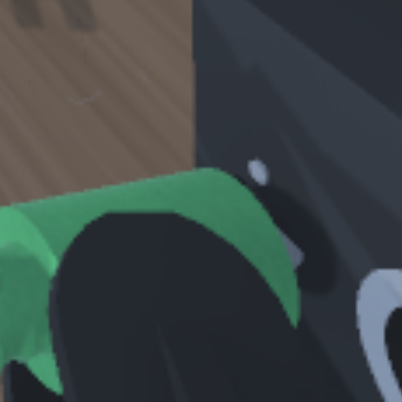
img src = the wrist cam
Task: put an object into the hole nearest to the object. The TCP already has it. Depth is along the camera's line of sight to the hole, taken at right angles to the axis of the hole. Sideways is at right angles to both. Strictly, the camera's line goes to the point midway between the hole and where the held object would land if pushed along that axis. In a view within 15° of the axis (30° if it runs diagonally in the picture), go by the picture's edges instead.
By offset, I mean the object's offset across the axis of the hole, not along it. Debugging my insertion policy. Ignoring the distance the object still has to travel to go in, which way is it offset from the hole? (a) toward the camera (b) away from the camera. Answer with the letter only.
a
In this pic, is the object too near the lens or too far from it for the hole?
Too near
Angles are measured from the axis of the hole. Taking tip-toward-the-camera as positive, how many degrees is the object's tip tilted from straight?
-7.2 degrees
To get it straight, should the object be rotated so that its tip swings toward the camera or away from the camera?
Toward the camera
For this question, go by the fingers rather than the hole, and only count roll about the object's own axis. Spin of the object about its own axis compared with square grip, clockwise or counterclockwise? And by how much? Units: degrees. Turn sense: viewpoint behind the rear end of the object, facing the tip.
counterclockwise, 26.1°
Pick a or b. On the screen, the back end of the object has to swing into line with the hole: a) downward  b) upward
a
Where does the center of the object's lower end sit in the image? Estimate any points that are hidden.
(285, 241)
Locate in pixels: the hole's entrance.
(261, 210)
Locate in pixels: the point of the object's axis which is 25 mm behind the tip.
(34, 295)
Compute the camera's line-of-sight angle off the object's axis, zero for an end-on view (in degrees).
53.3°
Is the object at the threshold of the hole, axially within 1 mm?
yes
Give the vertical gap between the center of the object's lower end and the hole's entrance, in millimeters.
0.2 mm
